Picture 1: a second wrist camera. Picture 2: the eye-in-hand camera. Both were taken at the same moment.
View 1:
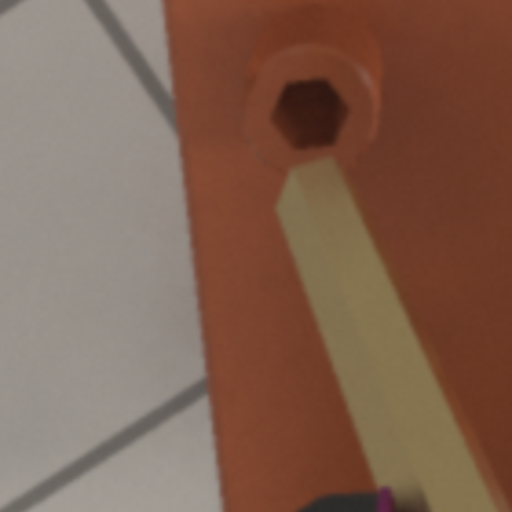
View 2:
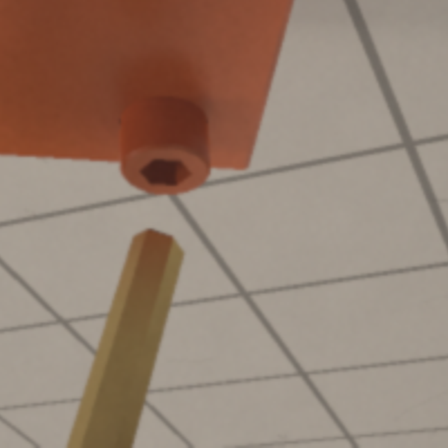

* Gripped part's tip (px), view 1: [315, 194]
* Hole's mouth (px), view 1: [309, 114]
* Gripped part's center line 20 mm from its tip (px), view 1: [384, 359]
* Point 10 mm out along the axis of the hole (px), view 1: [299, 188]
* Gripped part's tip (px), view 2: [159, 241]
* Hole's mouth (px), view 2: [165, 172]
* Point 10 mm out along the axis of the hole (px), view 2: [168, 250]
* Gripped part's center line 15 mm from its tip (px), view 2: [120, 374]
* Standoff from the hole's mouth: 9.4 mm
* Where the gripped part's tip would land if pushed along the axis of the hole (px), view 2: [157, 167]
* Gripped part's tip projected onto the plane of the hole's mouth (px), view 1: [323, 124]
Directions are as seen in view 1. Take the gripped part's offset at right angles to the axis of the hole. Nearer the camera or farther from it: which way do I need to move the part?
Nearer the camera.
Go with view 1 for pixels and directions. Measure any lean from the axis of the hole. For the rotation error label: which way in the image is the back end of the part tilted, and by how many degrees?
Right, 16°
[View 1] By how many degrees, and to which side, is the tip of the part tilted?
16° to the left
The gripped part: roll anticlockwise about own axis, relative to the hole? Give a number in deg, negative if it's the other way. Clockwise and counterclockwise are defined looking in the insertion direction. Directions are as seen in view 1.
0
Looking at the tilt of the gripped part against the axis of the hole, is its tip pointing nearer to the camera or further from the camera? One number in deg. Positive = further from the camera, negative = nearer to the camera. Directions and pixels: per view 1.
+6
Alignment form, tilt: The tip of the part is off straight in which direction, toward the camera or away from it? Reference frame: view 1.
The tip is off straight by 6° away from the camera.
